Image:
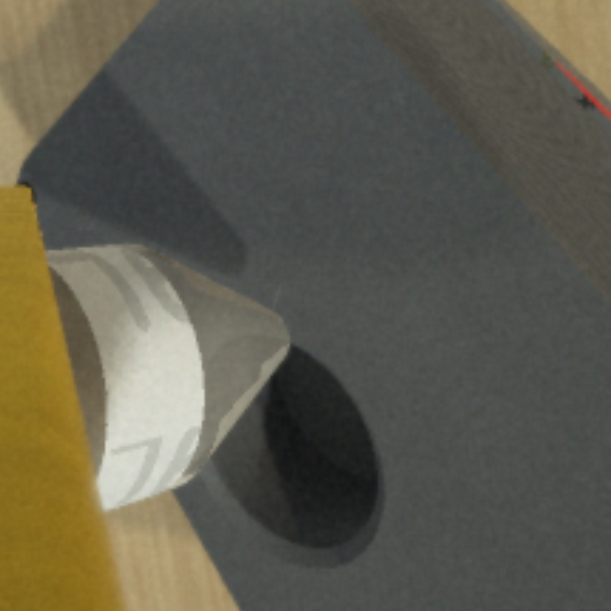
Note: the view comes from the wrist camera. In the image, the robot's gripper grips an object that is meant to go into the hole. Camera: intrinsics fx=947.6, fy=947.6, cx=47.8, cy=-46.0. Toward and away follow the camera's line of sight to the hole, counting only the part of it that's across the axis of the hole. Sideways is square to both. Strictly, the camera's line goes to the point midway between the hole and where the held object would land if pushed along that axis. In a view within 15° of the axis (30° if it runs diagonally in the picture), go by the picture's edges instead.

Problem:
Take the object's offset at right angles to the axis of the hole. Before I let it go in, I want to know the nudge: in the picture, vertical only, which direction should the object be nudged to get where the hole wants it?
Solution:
Down
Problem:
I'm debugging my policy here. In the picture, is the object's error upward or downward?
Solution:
Upward
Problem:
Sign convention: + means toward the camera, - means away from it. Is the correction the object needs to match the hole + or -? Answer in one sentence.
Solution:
The correction is -.
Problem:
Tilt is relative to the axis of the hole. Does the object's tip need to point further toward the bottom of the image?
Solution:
No
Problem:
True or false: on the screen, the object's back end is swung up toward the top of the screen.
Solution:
True
